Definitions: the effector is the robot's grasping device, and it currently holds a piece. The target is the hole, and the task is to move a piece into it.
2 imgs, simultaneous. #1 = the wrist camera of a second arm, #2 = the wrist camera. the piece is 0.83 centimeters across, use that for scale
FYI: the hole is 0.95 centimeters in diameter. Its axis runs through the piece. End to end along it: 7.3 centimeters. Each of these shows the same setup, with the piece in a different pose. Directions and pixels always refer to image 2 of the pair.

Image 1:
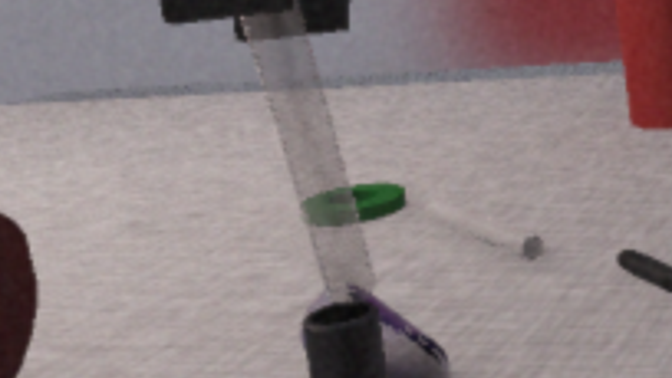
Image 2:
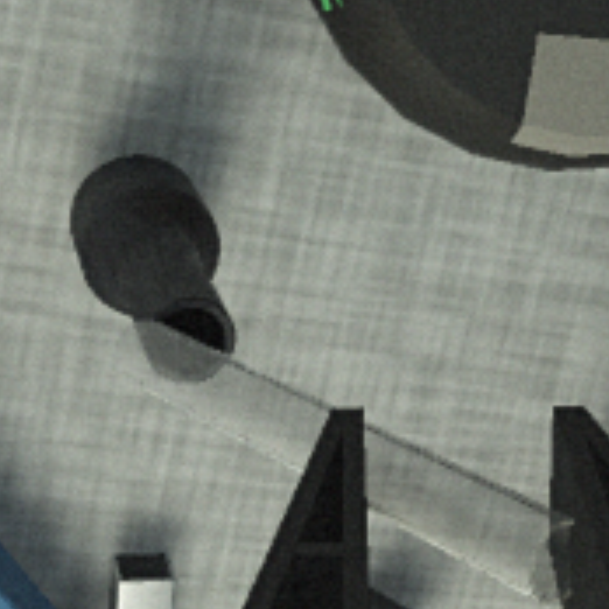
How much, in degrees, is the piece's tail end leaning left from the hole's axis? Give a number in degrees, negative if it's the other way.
-24

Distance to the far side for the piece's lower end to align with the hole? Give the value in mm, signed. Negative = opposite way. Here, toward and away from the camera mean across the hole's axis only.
2.2
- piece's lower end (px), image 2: (141, 350)
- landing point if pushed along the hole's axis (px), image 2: (140, 345)

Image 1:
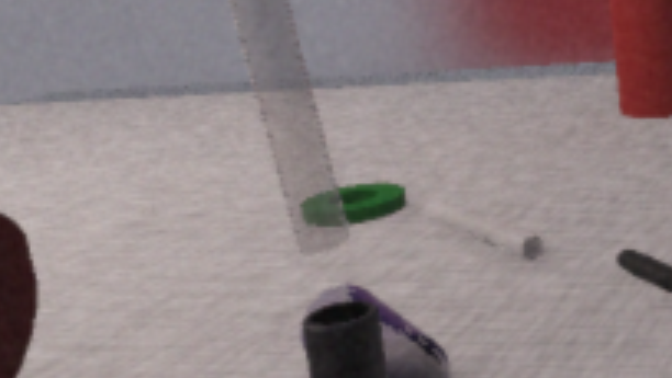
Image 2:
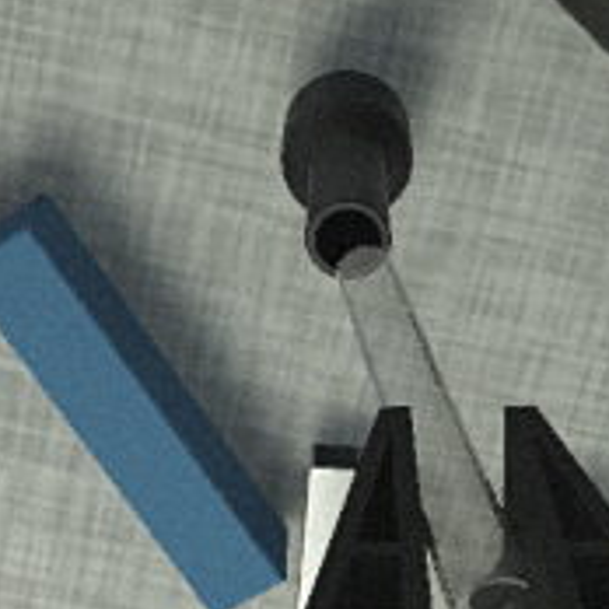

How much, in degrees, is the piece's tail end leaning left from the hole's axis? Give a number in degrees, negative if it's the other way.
-8

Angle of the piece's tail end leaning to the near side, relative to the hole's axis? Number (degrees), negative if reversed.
-4

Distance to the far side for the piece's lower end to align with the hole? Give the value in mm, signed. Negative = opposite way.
-0.2
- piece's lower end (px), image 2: (366, 274)
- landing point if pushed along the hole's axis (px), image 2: (364, 241)

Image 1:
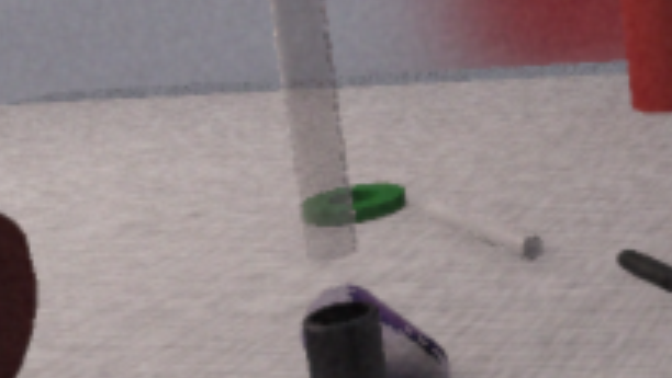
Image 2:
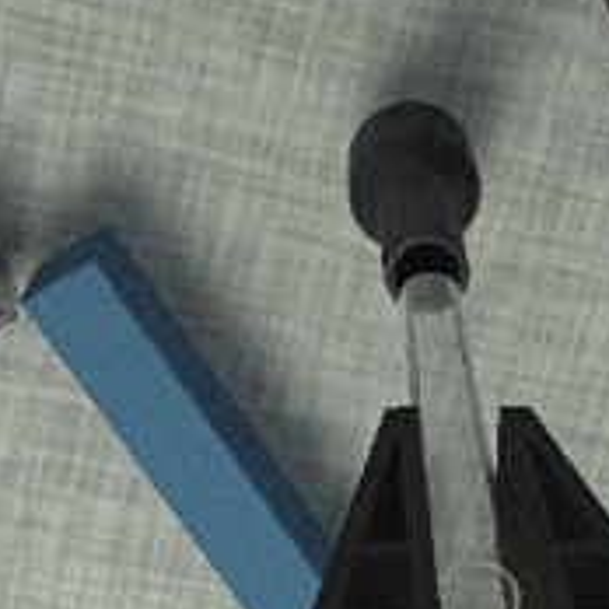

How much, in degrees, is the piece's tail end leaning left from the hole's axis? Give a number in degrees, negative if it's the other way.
0

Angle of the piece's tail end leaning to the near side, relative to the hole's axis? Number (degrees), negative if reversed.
0

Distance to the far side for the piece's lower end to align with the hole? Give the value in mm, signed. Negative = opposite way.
0.0
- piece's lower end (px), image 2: (430, 301)
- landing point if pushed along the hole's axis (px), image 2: (426, 274)

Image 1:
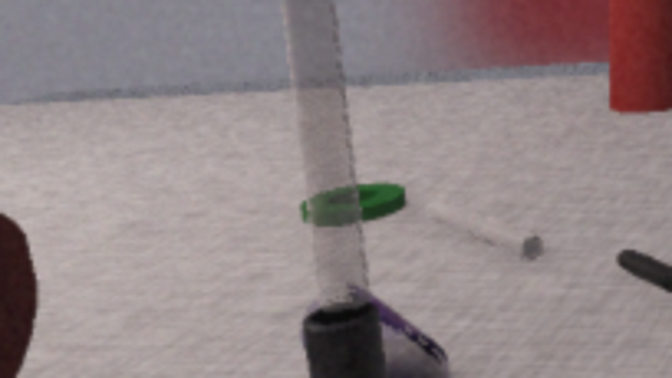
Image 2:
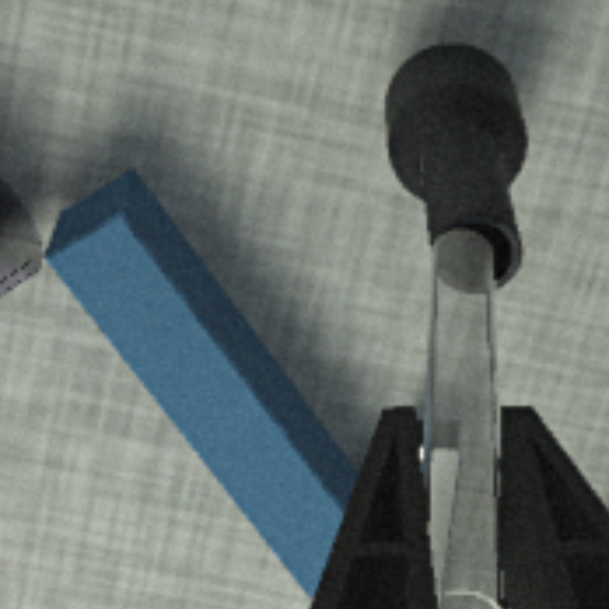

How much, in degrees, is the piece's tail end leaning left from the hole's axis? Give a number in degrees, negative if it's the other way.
4

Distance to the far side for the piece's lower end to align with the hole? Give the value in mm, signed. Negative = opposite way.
0.6
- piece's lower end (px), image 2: (461, 256)
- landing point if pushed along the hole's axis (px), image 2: (461, 253)

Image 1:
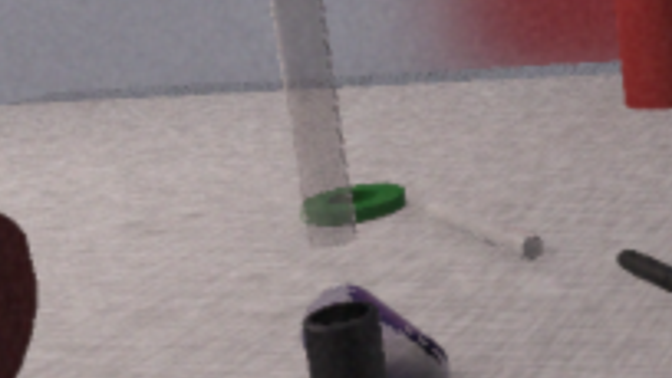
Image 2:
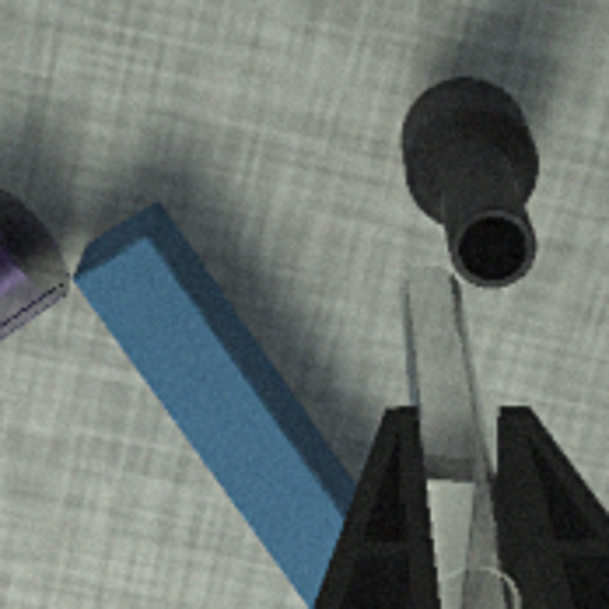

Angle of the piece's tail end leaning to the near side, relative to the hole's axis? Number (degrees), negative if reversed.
-1

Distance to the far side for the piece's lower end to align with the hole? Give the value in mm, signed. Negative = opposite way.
-1.1
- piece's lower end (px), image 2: (430, 294)
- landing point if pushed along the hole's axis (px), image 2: (426, 269)

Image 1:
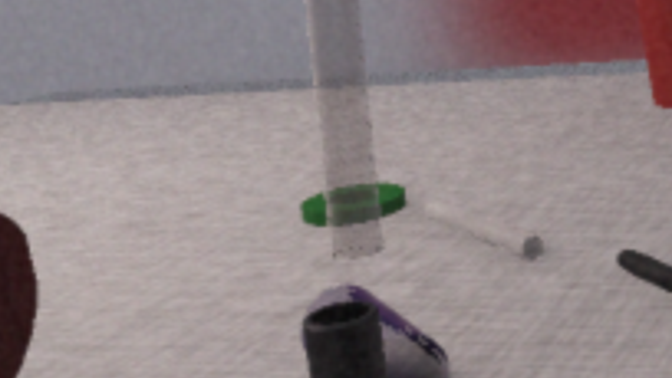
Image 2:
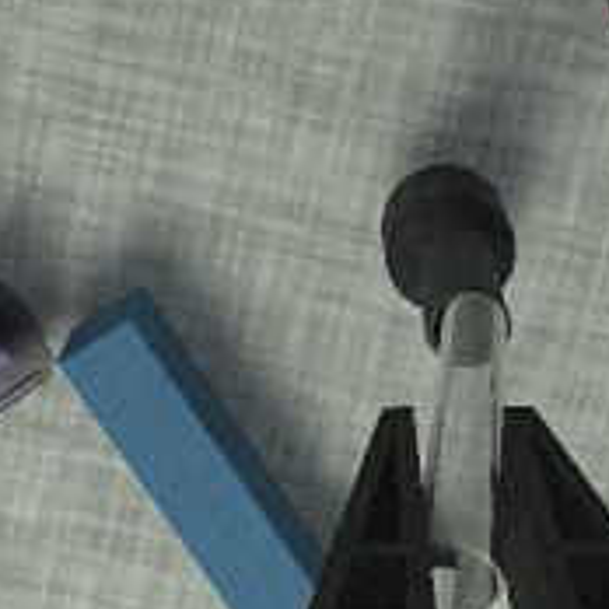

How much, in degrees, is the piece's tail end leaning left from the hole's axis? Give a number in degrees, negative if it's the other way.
6

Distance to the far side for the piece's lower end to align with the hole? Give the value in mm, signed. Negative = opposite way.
4.1
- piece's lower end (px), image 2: (474, 323)
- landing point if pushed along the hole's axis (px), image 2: (468, 300)
